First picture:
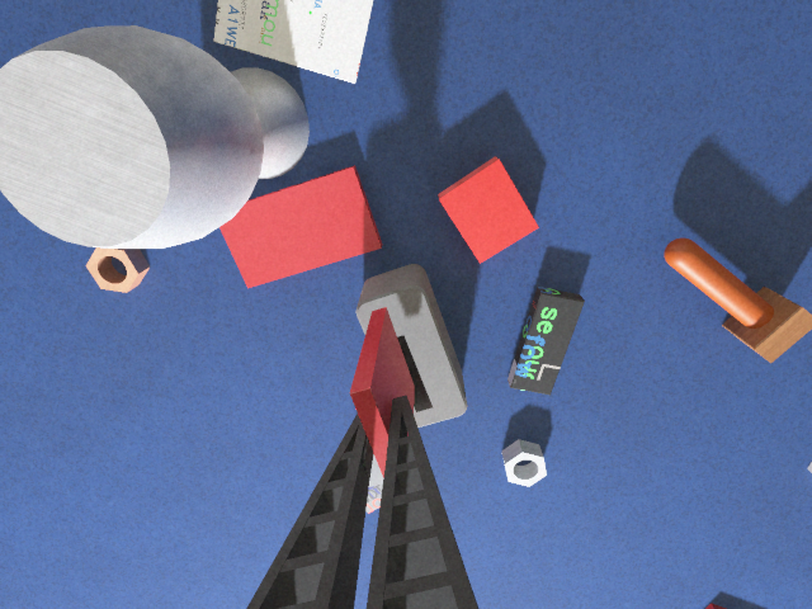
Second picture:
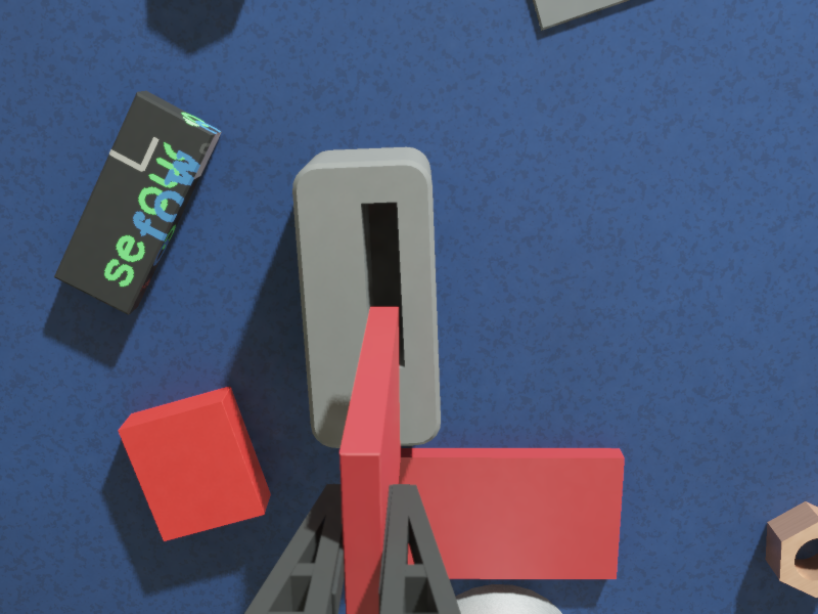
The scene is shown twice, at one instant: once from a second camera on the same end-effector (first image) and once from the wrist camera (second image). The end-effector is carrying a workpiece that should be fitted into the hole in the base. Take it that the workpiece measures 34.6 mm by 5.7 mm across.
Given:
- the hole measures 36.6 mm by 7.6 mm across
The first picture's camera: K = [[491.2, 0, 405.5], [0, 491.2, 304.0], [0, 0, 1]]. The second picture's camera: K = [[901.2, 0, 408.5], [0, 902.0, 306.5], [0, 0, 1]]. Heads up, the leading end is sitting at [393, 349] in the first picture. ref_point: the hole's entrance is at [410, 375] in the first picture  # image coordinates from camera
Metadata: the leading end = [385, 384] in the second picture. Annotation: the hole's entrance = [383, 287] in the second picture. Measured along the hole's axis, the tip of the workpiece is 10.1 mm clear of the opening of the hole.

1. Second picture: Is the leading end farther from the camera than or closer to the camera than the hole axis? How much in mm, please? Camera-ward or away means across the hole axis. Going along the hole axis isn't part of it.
Farther, 18.1 mm
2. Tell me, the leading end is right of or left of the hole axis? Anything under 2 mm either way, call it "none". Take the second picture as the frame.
Right
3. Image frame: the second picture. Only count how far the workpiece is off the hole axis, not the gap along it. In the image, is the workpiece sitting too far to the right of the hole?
Yes
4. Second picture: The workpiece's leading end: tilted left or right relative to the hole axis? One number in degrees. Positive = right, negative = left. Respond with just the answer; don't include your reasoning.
1
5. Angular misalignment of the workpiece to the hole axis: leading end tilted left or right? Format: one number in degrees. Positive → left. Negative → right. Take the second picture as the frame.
-1
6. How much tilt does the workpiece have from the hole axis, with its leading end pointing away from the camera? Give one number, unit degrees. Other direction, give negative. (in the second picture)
-4
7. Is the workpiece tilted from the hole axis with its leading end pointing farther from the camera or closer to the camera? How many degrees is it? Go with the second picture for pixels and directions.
Closer, 4 degrees
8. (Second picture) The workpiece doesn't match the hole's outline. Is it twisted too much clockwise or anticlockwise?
clockwise
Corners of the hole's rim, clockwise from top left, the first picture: [386, 340], [403, 335], [433, 407], [416, 412]
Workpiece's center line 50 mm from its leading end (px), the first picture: [384, 421]
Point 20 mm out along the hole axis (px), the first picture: [409, 402]
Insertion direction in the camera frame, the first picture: [0.03, -0.39, 0.92]
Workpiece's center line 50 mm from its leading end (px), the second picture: [368, 515]
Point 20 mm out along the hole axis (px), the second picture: [379, 313]
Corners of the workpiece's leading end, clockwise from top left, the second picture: [370, 306], [398, 306], [400, 458], [374, 458]
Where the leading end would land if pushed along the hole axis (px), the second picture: [387, 368]
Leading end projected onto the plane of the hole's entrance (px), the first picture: [395, 337]
